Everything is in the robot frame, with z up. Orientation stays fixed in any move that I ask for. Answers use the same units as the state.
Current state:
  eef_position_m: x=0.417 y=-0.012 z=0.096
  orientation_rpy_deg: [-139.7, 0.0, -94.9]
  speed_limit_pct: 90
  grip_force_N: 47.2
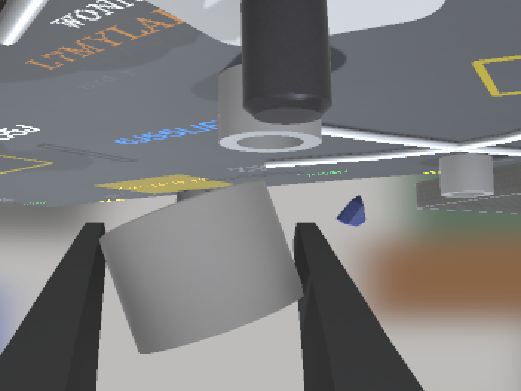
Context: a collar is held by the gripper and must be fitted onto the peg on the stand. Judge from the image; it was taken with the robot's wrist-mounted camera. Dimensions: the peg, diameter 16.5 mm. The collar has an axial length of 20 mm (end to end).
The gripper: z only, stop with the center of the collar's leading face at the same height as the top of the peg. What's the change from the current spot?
x=0.000 y=0.000 z=-0.018
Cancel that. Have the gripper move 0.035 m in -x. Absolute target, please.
x=0.382 y=-0.012 z=0.096
